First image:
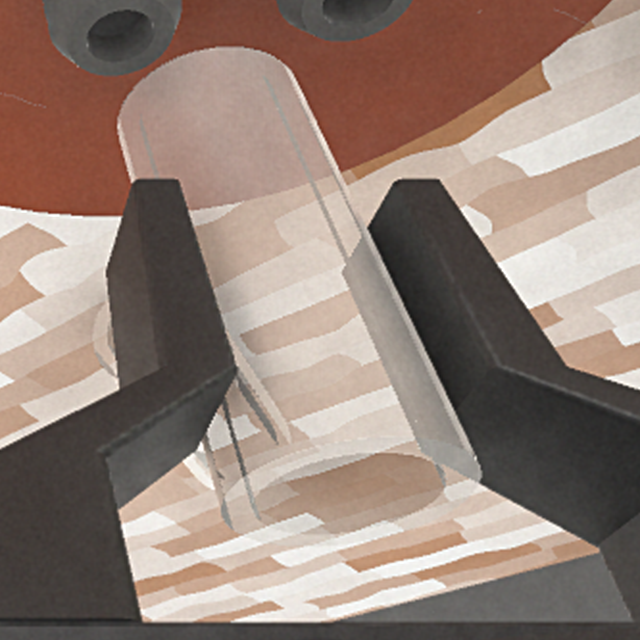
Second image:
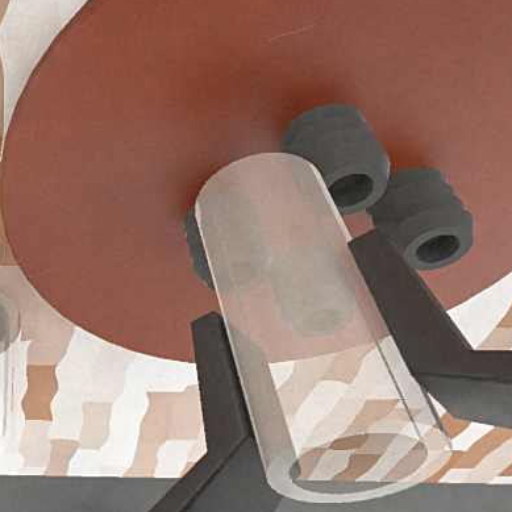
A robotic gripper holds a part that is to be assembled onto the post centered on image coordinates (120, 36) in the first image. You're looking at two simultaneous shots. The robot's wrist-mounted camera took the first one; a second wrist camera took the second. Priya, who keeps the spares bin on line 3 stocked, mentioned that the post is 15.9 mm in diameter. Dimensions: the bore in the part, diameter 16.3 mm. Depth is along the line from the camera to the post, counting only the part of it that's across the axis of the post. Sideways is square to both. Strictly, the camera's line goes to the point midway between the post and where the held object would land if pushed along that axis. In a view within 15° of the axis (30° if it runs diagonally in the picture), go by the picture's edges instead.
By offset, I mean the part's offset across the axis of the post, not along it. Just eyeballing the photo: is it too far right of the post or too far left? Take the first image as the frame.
It's too far right.
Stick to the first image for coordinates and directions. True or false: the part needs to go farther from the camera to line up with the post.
False
